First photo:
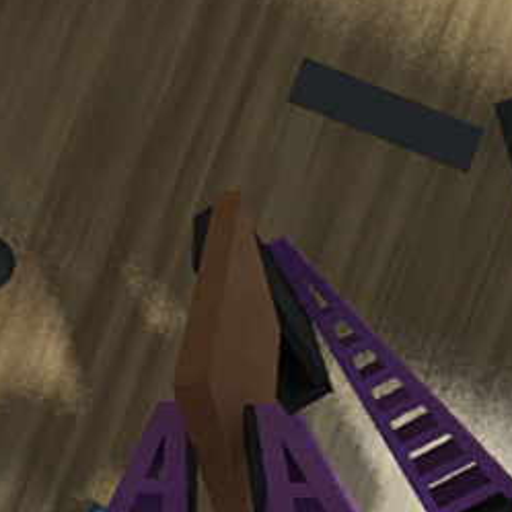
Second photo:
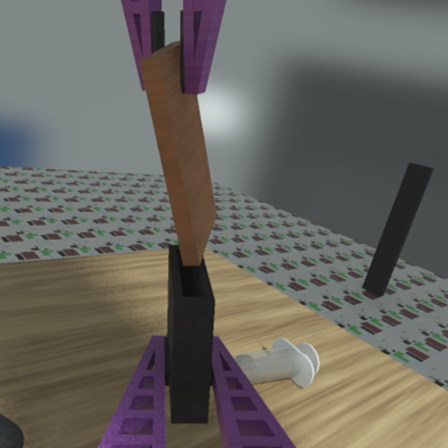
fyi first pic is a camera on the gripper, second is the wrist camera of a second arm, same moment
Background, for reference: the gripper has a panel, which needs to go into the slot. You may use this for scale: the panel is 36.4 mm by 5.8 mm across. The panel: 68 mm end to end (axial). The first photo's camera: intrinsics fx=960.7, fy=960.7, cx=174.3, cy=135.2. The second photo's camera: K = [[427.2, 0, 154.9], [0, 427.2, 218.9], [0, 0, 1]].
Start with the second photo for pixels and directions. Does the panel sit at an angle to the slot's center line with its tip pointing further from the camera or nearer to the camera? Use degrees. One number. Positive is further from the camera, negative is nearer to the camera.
8.6
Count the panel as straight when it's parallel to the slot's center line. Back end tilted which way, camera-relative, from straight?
Toward the camera.
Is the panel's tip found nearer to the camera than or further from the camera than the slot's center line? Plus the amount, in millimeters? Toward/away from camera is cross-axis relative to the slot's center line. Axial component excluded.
17.3 mm further
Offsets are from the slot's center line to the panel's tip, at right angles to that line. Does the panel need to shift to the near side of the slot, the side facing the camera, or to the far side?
near
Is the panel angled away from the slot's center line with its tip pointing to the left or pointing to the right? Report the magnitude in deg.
11.4° right
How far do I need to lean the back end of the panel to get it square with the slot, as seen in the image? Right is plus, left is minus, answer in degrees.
11.4°
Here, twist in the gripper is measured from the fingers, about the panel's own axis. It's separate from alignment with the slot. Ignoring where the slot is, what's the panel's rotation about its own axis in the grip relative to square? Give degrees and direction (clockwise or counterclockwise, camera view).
17.4° counterclockwise
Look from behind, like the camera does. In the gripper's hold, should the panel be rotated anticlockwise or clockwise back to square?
It should be rotated clockwise by 17.4 degrees.
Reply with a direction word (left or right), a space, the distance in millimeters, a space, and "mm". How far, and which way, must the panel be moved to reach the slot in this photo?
left 4.2 mm
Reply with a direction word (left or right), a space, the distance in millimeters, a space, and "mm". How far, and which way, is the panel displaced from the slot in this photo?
right 4.2 mm
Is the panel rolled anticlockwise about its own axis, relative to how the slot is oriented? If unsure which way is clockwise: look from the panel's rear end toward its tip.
No
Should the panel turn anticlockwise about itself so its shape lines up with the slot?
Yes
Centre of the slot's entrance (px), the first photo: [263, 329]
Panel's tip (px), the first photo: [249, 263]
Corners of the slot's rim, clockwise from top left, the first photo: [209, 271], [233, 257], [316, 387], [292, 400]
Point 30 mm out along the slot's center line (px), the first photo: [273, 384]
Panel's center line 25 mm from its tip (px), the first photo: [240, 325]
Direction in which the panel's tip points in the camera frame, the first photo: [0.14, -0.38, 0.92]
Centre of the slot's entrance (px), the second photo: [188, 268]
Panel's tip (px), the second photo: [201, 238]
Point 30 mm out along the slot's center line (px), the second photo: [191, 184]
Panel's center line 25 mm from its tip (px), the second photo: [190, 177]
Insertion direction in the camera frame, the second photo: [-0.01, 0.94, 0.33]
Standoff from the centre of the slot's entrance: 4.5 mm
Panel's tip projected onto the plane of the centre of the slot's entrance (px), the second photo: [201, 249]
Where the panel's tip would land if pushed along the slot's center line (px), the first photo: [248, 257]
